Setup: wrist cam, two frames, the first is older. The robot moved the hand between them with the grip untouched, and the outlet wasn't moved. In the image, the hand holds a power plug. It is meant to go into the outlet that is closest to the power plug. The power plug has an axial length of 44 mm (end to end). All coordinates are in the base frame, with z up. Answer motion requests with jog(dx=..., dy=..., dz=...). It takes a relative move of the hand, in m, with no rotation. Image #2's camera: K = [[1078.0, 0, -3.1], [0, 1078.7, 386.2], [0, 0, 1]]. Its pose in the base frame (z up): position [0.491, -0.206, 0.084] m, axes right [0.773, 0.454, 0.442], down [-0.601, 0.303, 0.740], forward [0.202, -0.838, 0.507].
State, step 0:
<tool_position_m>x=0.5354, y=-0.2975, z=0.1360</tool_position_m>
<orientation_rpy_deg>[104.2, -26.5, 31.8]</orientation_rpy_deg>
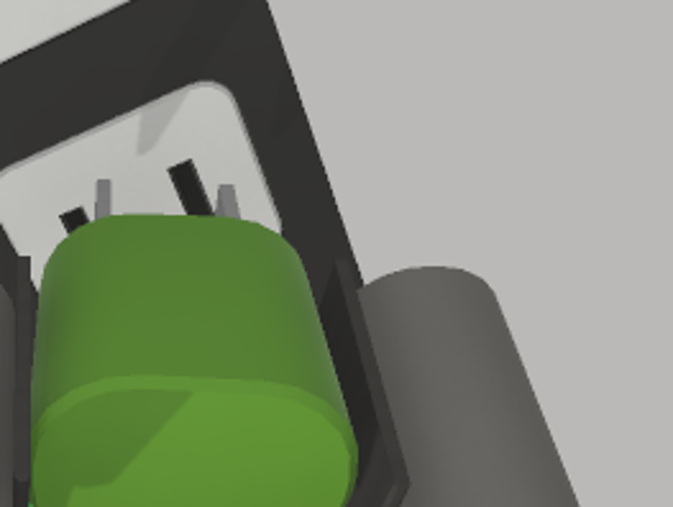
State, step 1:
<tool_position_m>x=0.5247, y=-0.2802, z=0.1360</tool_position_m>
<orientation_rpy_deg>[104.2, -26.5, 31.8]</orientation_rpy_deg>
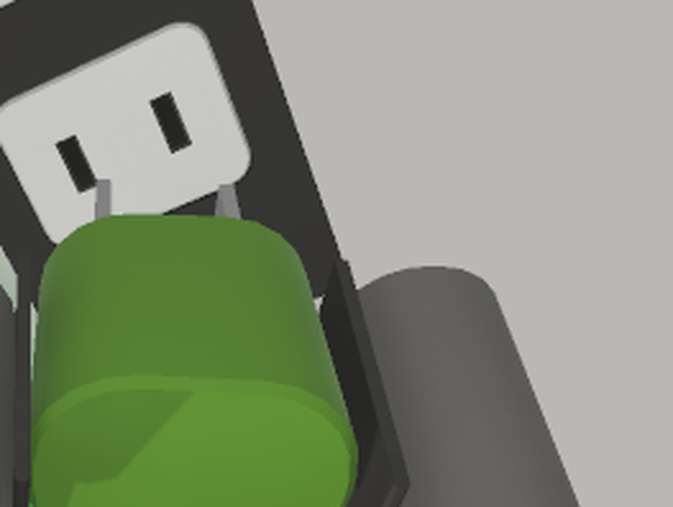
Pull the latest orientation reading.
[104.2, -26.5, 31.8]
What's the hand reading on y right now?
-0.2802
